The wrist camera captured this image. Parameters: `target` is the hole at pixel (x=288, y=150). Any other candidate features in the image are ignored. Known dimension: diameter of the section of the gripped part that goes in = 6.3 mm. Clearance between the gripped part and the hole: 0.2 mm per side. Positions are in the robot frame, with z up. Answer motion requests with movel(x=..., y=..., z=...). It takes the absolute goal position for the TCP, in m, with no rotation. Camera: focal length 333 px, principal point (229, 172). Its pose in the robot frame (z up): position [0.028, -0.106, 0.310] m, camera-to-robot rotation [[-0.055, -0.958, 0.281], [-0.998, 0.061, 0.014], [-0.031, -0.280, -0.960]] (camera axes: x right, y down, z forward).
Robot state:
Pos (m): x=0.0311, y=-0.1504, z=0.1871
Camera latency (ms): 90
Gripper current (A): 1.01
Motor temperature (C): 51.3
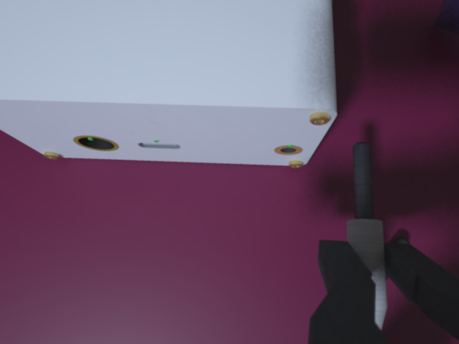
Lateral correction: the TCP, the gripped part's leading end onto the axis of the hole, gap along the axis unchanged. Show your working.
Now at x=0.0311, y=-0.1504, z=0.1871
Move by x=0.0026, y=0.0256, z=-0.0154
x: 0.0311 + 0.0026 = 0.0337
y: -0.1504 + 0.0256 = -0.1248
z: 0.1871 - 0.0154 = 0.1717
=> movel(x=0.0337, y=-0.1248, z=0.1717)
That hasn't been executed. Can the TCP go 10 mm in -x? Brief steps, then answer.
Now at x=0.0311, y=-0.1504, z=0.1871
Move by x=-0.0100, y=0.0000, z=0.0000
x: 0.0311 - 0.0100 = 0.0211
y: -0.1504 + 0.0000 = -0.1504
z: 0.1871 + 0.0000 = 0.1871
=> movel(x=0.0211, y=-0.1504, z=0.1871)
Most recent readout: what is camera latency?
90 ms
